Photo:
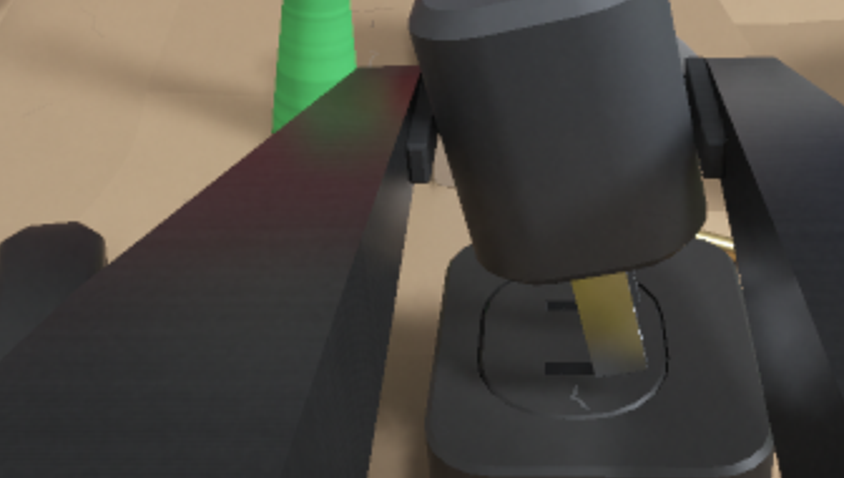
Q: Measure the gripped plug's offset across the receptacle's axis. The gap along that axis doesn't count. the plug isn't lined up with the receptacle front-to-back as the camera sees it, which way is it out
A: forward, toward the camera
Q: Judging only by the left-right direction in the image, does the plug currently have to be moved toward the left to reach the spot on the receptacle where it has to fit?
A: Yes
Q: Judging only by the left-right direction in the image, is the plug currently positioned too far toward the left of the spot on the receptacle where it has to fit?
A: No
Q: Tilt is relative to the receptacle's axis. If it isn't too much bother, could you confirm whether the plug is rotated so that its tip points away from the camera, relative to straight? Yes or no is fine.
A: No
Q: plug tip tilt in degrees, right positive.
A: 11.2
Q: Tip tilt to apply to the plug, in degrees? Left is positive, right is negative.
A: +11.2°
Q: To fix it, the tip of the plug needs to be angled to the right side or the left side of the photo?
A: It needs to be angled to the left side.
